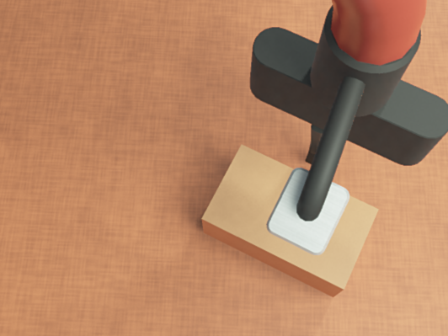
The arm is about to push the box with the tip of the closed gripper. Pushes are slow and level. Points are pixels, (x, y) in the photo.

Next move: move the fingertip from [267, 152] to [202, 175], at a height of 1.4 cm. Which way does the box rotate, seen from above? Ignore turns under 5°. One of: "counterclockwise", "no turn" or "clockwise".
counterclockwise
